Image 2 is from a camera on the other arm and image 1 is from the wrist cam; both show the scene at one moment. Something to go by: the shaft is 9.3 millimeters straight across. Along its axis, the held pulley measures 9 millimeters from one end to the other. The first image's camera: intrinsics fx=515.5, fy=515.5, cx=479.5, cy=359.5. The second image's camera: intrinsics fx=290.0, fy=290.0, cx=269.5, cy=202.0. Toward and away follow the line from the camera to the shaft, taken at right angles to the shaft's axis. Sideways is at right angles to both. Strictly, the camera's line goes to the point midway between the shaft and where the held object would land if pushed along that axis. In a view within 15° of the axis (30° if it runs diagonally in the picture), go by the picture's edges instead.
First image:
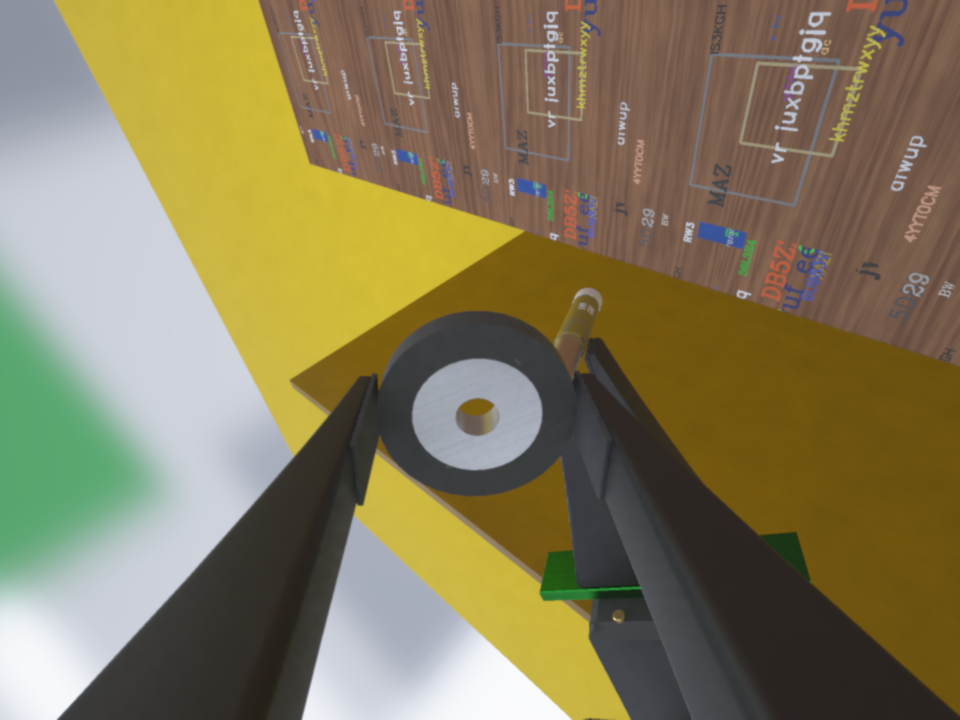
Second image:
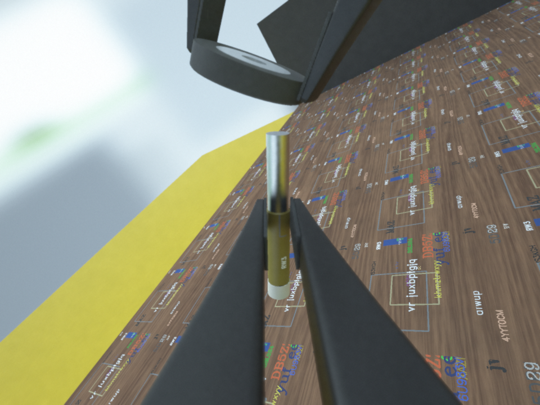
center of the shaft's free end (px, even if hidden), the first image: [549, 394]
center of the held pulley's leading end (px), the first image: [476, 398]
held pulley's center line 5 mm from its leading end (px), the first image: [476, 408]
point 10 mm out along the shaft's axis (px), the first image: [542, 412]
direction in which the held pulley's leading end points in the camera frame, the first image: [-0.05, -0.43, 0.90]
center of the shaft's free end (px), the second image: [277, 133]
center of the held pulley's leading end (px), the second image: [247, 83]
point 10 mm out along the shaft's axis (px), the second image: [277, 106]
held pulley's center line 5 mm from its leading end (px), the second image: [251, 70]
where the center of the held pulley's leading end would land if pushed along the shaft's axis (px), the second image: [249, 128]
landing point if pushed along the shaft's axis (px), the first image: [496, 366]
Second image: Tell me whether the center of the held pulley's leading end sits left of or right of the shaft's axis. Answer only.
left
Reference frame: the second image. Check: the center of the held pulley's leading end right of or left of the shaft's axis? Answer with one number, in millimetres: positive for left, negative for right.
11
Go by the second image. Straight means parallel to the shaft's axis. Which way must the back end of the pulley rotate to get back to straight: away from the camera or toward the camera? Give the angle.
Away from the camera, 8°
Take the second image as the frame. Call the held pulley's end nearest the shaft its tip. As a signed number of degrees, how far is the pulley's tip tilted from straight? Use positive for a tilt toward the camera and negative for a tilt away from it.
-8°
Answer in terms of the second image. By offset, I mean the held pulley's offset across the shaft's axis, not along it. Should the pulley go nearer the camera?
Yes
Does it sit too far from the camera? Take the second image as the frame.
Yes.
